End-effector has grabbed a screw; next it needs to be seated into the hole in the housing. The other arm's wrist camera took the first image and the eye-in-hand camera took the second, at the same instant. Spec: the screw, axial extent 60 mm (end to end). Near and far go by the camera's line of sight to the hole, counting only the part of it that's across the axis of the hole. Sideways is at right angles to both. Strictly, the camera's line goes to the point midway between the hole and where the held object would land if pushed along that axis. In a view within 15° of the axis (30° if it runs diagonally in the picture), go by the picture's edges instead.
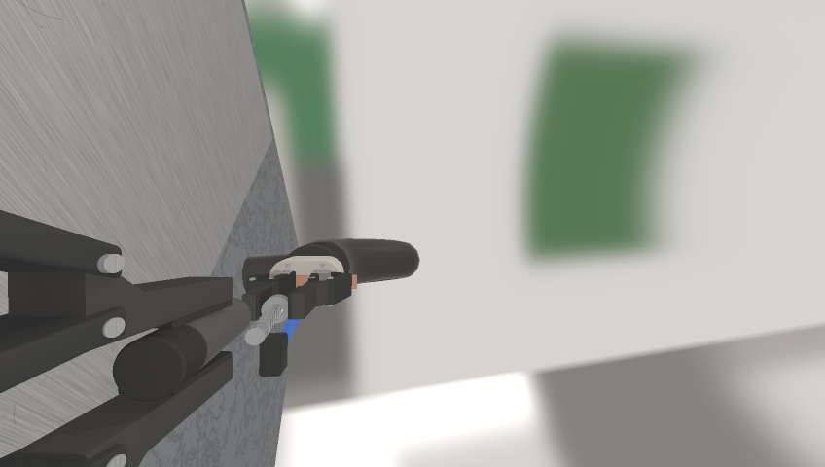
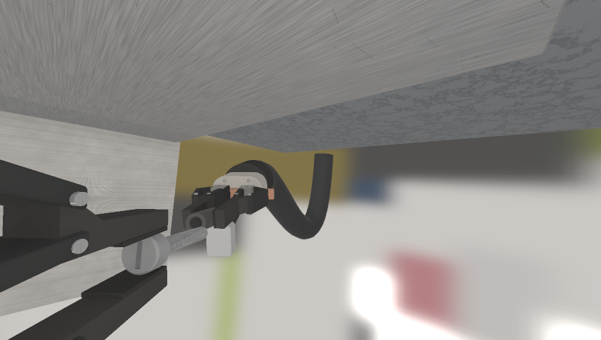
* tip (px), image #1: (254, 336)
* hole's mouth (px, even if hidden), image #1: (229, 316)
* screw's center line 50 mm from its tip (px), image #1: (275, 310)
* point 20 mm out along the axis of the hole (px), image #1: (246, 305)
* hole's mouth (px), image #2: (195, 223)
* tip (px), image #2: (201, 233)
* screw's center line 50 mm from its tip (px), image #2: (154, 249)
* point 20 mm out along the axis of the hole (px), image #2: (181, 228)
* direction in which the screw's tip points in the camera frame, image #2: [0.04, 0.12, 0.99]
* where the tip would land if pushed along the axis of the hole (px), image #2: (215, 226)
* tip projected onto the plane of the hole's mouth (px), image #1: (235, 356)
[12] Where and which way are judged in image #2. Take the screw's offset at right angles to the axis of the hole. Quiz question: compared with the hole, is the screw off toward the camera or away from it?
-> Toward it
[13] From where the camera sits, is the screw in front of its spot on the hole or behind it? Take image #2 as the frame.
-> in front
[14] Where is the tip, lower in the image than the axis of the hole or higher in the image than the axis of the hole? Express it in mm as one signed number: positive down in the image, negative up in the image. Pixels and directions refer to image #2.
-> 9
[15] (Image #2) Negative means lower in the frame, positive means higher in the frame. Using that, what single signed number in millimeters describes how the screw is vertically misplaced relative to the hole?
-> -9 mm
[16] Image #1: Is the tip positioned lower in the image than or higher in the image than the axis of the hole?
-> lower
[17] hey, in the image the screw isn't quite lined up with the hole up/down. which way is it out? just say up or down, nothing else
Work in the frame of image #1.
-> down
